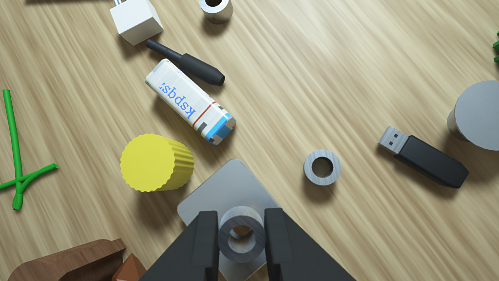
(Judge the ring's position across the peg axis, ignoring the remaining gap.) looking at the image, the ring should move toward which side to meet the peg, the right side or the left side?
the left side

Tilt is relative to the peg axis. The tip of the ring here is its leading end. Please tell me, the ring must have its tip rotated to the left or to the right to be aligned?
To the right.

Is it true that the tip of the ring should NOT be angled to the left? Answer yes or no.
yes

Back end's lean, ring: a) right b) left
a

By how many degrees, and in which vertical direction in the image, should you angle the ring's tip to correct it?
11° down

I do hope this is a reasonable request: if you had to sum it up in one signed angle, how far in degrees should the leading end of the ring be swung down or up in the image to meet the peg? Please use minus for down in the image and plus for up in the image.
-11°
